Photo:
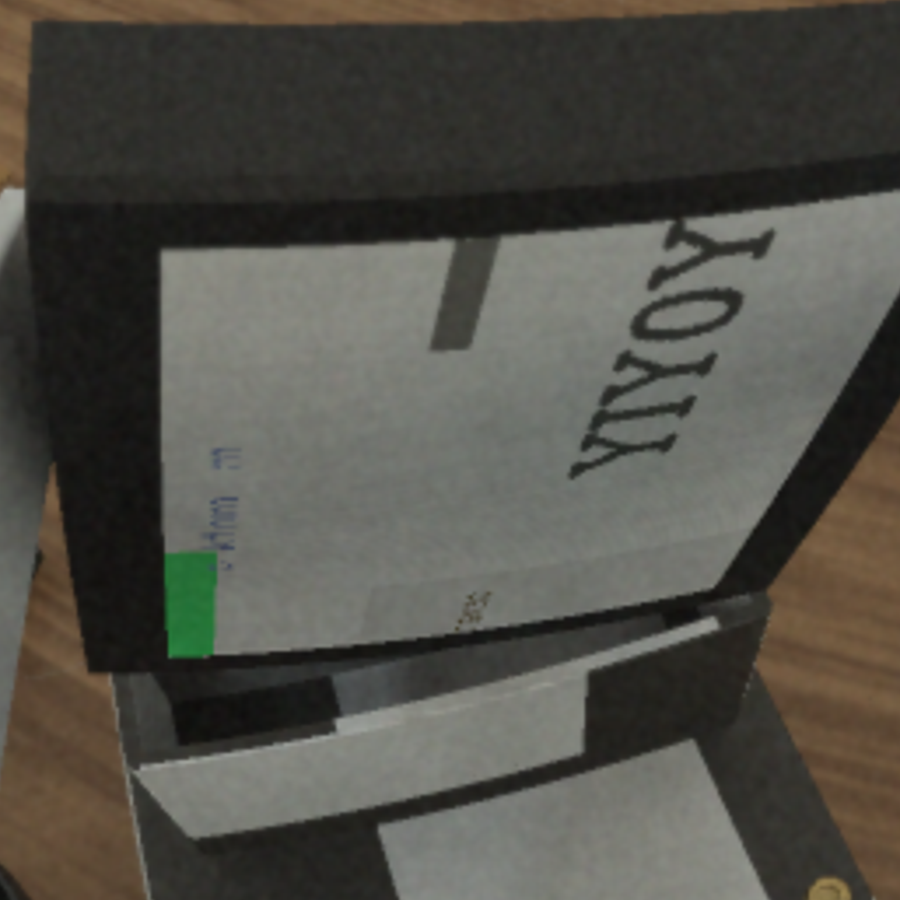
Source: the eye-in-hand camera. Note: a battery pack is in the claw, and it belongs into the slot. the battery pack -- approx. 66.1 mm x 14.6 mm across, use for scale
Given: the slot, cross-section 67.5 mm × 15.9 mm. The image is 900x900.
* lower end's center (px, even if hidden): (429,588)
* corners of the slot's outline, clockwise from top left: (122,627), (699,493), (753,602), (142,751)
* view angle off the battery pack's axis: 27°
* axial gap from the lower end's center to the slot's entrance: 18.4 mm
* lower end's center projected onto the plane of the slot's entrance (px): (442,656)
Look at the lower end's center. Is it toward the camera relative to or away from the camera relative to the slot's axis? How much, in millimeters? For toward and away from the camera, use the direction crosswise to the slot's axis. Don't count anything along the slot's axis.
toward, 3.3 mm
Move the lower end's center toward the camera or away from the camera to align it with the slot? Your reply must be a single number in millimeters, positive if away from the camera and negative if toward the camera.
3.3
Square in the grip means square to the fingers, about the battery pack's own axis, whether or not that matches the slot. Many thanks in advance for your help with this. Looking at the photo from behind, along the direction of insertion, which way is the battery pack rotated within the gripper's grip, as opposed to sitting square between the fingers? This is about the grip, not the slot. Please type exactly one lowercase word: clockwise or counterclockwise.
counterclockwise
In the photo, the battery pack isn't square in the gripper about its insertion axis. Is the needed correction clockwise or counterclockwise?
Clockwise
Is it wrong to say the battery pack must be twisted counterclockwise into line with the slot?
No
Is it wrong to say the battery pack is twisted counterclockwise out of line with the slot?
Yes
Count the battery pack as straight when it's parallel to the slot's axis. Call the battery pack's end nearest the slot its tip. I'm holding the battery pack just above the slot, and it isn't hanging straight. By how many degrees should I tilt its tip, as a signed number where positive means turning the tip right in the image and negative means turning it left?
12°
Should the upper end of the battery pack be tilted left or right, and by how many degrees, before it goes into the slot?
Left, 12 degrees
